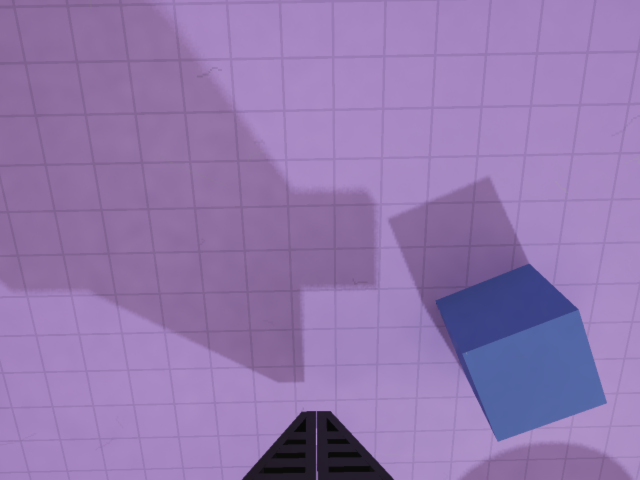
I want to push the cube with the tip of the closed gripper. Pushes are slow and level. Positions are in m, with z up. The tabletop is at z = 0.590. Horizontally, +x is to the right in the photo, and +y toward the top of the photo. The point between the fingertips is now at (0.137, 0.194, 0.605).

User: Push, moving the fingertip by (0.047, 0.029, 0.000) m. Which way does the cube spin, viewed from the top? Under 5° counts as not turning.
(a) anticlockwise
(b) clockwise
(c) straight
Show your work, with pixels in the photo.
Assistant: The push goes from (316, 428) to (488, 340).
In the photo, it goes mostly right.
The center of mass is at (514, 347).
The push's line passes above the center of mass.
Pushing right, above the center of mass, turns it clockwise.
Answer: b
